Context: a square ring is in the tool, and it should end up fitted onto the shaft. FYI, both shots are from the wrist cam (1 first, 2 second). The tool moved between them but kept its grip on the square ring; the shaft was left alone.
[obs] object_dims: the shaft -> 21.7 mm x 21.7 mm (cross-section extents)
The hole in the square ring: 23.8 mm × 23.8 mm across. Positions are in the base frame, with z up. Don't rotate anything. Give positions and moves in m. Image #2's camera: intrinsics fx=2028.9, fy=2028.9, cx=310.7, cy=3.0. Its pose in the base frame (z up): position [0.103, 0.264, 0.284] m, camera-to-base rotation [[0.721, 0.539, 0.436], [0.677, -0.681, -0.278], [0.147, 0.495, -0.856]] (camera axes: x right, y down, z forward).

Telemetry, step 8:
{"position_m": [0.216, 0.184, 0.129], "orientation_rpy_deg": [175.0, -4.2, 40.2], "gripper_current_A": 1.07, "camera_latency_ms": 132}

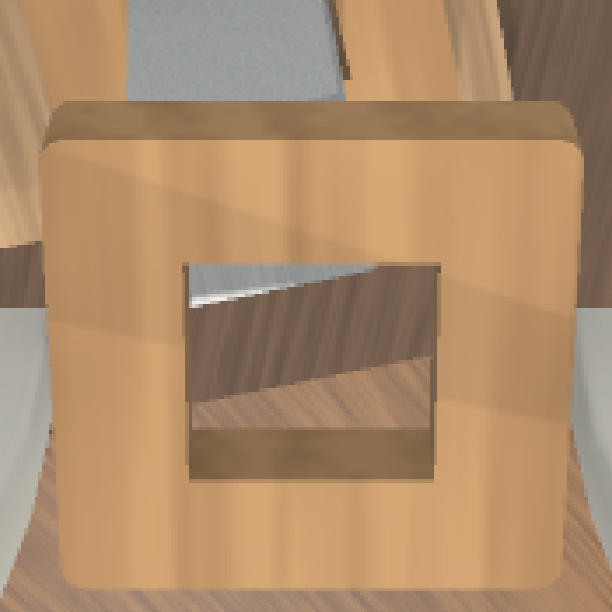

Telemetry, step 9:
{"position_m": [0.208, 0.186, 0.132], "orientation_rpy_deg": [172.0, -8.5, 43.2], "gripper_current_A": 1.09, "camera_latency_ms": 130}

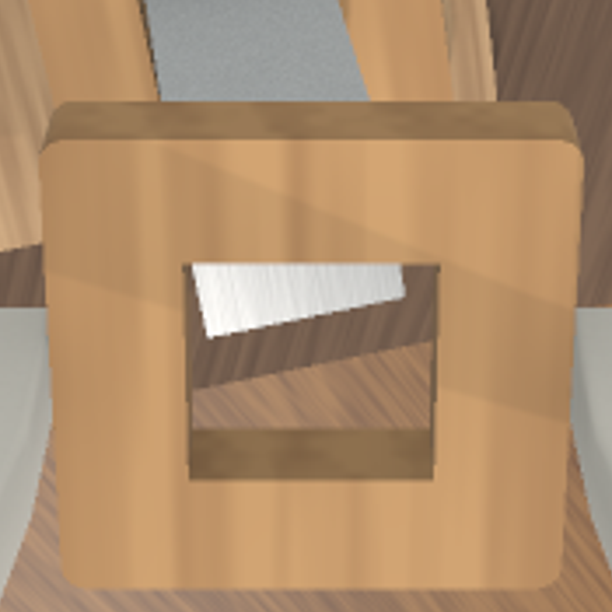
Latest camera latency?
130 ms
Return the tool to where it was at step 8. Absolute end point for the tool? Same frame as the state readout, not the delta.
[0.216, 0.184, 0.129]
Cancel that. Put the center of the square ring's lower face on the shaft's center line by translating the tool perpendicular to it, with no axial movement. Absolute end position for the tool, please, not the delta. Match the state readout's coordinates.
[0.208, 0.186, 0.132]
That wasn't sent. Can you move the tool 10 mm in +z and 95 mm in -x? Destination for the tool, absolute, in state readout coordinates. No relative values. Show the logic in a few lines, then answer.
Now at [0.208, 0.186, 0.132]
Move by [-0.095, 0.000, 0.010]
x: 0.208 - 0.095 = 0.113
y: 0.186 + 0.000 = 0.186
z: 0.132 + 0.010 = 0.142
=> [0.113, 0.186, 0.142]
